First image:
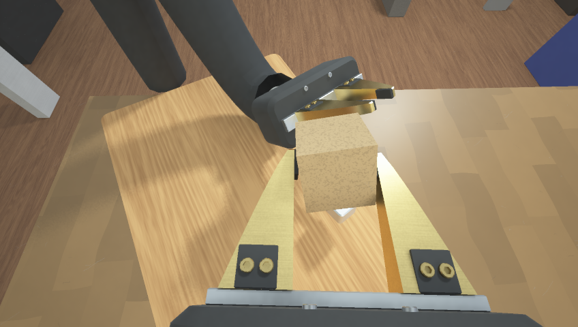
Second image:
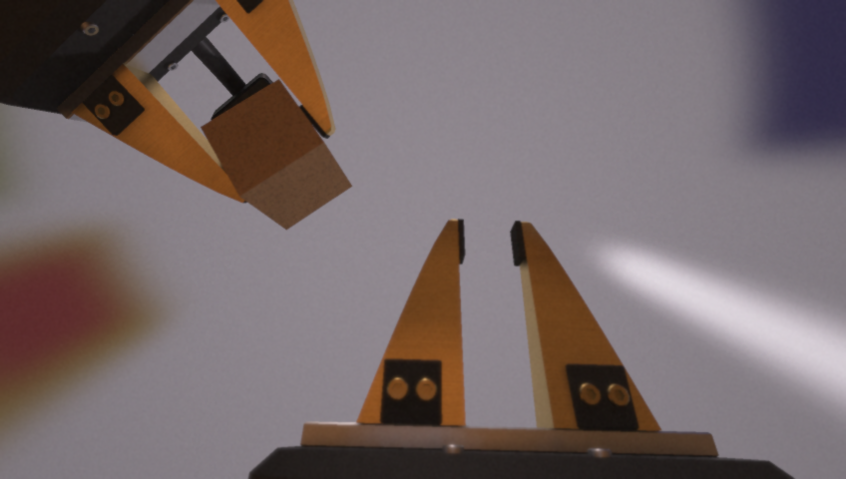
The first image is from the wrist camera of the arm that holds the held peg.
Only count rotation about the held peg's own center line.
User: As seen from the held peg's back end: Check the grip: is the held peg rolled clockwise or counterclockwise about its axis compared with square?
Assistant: counterclockwise
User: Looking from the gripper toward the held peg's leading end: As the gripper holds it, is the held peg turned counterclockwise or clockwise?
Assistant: counterclockwise
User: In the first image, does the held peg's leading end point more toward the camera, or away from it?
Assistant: away
